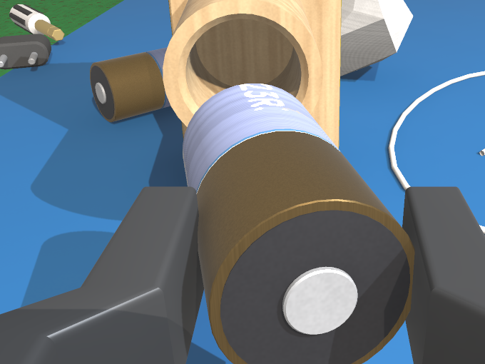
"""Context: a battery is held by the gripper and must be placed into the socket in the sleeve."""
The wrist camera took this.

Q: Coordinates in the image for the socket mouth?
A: [244, 77]
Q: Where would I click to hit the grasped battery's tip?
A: [251, 147]
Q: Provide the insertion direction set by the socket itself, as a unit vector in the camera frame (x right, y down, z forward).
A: [-0.10, -0.42, 0.90]
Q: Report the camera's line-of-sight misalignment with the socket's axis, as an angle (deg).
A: 20°
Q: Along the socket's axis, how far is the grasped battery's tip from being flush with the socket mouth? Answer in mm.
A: 30.4 mm
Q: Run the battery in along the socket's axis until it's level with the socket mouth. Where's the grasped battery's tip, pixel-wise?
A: [250, 101]
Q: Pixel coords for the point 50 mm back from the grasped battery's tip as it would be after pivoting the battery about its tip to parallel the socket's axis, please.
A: [251, 280]
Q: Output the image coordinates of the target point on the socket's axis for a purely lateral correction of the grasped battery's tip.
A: [242, 120]
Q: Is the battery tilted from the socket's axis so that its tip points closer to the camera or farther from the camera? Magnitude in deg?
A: farther, 4°
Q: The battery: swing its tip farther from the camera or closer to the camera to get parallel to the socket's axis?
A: closer
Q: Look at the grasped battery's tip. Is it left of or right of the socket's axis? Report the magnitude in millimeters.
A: right, 2.1 mm
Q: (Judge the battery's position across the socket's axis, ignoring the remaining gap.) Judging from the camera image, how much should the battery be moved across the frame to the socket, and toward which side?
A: 2.1 mm toward the left
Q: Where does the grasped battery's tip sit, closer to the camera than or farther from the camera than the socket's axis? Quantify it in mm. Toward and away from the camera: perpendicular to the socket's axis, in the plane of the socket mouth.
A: farther, 7.2 mm
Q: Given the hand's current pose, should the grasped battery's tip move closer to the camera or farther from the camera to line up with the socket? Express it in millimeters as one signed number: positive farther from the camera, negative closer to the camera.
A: -7.2
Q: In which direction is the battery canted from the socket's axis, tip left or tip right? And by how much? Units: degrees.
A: left, 10°
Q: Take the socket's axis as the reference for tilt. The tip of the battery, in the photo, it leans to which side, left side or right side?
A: left
